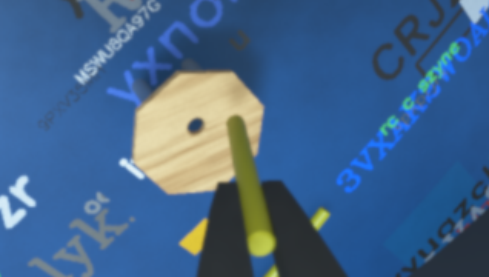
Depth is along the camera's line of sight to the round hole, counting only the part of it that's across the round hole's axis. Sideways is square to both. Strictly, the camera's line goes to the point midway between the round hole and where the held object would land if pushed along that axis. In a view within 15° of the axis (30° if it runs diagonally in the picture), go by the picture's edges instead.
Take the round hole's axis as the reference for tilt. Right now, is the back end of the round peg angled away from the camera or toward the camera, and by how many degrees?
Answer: Toward the camera, 17.3 degrees

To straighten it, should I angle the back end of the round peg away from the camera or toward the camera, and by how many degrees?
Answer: Away from the camera, 17.3 degrees

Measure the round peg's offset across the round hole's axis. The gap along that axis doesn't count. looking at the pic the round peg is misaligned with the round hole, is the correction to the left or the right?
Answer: to the left

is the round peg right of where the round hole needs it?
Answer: yes

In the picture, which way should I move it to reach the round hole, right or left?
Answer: left

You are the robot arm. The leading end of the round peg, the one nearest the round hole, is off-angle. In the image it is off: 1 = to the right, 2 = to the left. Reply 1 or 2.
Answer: 1

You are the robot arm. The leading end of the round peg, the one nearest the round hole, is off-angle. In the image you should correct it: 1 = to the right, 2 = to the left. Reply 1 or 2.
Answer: 2
